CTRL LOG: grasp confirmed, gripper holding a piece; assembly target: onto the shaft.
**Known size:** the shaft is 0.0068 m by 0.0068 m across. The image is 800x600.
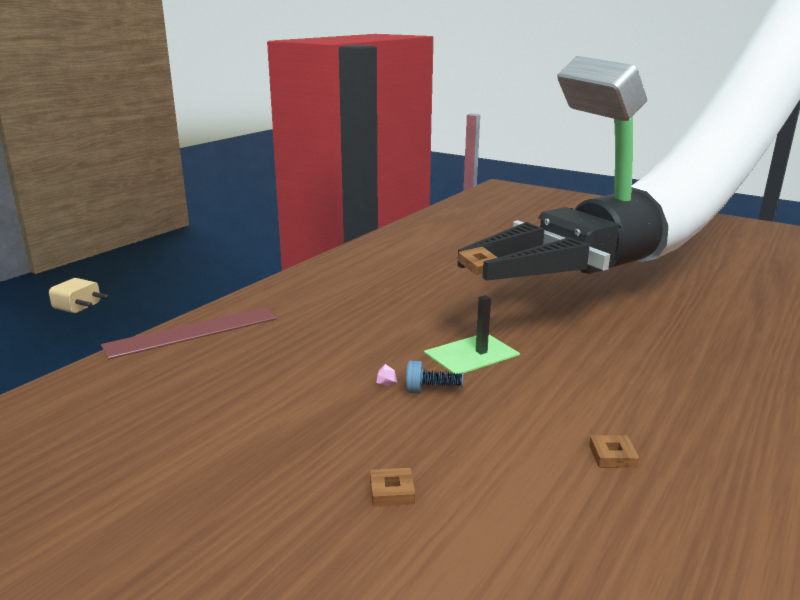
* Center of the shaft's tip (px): [484, 297]
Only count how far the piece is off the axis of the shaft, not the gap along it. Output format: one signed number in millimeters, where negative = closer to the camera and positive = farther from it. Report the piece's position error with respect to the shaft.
7
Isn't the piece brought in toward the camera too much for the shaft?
No
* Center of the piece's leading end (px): [478, 264]
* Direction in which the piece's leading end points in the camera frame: [-0.11, 0.83, 0.54]
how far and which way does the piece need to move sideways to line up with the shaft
6 mm right
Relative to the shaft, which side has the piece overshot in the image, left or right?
Left
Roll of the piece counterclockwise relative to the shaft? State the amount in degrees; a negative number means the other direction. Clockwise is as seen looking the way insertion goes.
1
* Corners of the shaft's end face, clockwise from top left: [478, 296], [485, 295], [491, 298], [484, 299]
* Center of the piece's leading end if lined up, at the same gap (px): [486, 268]
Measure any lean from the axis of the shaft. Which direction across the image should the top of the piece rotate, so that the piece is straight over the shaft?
Left
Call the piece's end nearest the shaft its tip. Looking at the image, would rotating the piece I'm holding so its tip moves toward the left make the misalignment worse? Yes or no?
Yes
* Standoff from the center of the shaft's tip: 24 mm
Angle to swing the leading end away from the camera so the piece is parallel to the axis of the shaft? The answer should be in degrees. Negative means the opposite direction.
-8
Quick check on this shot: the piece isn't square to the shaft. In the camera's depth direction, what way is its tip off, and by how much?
Away from the camera, 8°
